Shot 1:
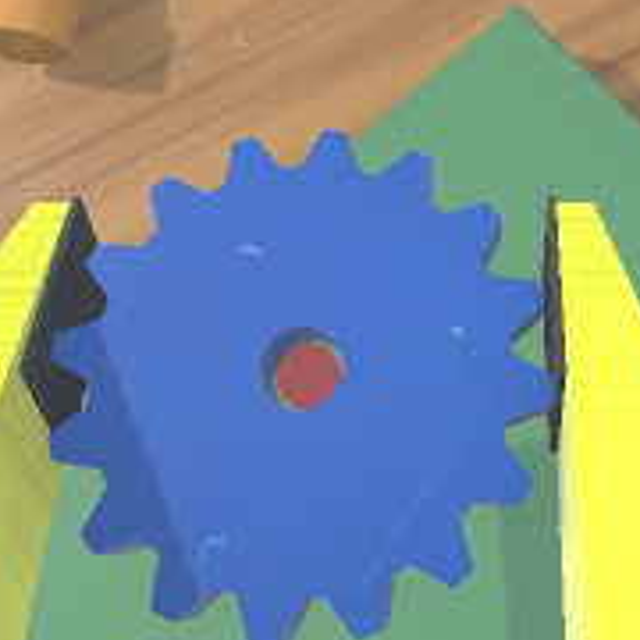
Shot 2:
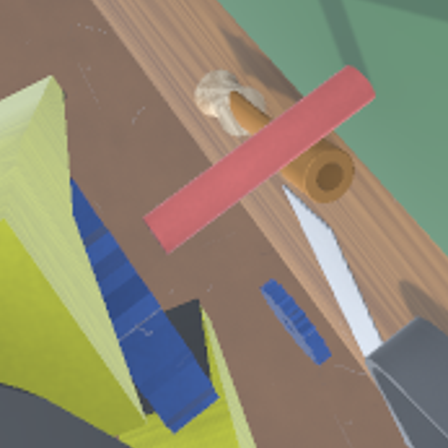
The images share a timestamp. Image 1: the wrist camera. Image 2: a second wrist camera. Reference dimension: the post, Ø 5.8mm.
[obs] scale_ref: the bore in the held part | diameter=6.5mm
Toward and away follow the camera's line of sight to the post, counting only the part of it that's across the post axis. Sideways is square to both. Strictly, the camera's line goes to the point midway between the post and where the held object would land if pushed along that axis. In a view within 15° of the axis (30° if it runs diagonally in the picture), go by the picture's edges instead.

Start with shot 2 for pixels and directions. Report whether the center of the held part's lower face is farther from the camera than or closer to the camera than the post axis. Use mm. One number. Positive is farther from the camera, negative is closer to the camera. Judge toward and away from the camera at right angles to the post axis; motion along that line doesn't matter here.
-1.7
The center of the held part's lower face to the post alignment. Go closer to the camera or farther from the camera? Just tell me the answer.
farther
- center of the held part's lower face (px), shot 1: [313, 380]
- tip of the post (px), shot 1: [308, 376]
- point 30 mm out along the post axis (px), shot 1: [246, 304]
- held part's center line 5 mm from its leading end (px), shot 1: [305, 372]
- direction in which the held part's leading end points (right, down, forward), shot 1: [0.00, 0.39, 0.92]
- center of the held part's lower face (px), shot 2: [122, 257]
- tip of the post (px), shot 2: [154, 236]
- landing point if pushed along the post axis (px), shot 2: [153, 233]
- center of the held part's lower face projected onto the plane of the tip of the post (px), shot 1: [321, 389]
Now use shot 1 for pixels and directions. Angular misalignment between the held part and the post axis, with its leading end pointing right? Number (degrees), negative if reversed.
0
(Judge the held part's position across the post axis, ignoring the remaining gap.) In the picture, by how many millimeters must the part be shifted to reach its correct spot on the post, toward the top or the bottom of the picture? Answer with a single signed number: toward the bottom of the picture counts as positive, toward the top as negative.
-1.2 mm
